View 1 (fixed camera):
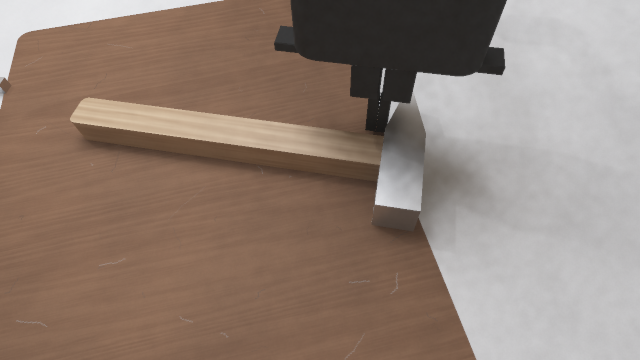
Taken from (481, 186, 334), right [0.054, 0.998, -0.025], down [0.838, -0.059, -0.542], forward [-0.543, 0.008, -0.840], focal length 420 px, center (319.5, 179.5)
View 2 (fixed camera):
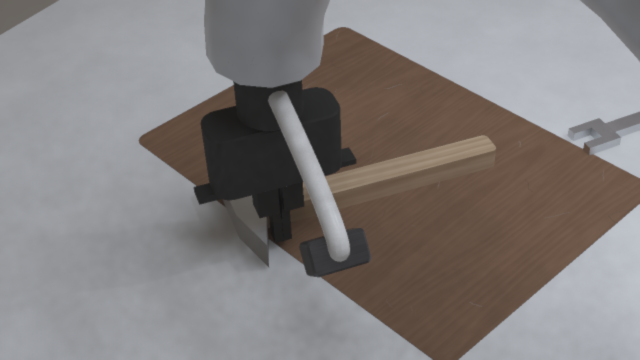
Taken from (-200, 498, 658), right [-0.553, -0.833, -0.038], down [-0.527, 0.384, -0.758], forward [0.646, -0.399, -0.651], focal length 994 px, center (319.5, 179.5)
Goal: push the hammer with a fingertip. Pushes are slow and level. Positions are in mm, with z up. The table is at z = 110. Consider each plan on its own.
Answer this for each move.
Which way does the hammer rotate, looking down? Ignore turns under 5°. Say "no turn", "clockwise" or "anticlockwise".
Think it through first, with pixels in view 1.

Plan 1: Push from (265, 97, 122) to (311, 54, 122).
Center of mass: (377, 159)
Path: (184, 92) to (108, 149)
Looking along the push, its line passes 139 mm right of the center of mass.
Pushing on the right turns it counterclockwise.
Answer: anticlockwise

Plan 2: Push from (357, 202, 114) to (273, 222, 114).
Center of mass: (377, 159)
Path: (344, 203) to (363, 99)
Looking along the push, its line passes 16 mm left of the center of mass.
Pushing on the left turns it clockwise.
Answer: clockwise

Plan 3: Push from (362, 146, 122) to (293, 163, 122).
Center of mass: (377, 159)
Path: (248, 209) to (277, 117)
Looking along the push, its line passes 69 mm left of the center of mass.
Pushing on the left turns it clockwise.
Answer: clockwise

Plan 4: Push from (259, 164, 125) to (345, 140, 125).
Center of mass: (377, 159)
Path: (279, 78) to (239, 183)
Looking along the push, its line passes 77 mm right of the center of mass.
Pushing on the right turns it counterclockwise.
Answer: anticlockwise
